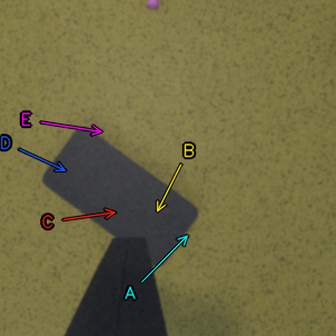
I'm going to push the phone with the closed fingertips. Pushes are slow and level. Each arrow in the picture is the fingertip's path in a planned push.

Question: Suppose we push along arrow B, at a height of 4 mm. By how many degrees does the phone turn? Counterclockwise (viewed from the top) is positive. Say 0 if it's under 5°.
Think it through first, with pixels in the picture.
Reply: The push goes from [181, 164] to [157, 210].
In the picture, it goes mostly down.
The center of mass is at [120, 195].
The push's line passes right of the center of mass.
Pushing down, right of the center of mass, turns it clockwise.
Answer: -22
